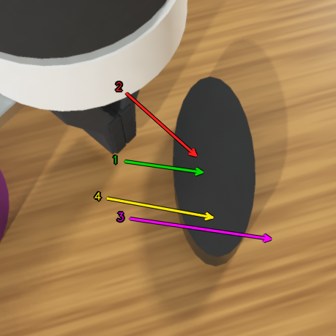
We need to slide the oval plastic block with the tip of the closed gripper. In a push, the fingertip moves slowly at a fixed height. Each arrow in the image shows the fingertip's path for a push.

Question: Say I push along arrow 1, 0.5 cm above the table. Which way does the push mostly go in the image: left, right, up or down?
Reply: right

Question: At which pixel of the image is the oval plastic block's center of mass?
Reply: [212, 169]

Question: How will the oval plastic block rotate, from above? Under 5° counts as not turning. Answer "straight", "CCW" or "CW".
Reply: straight
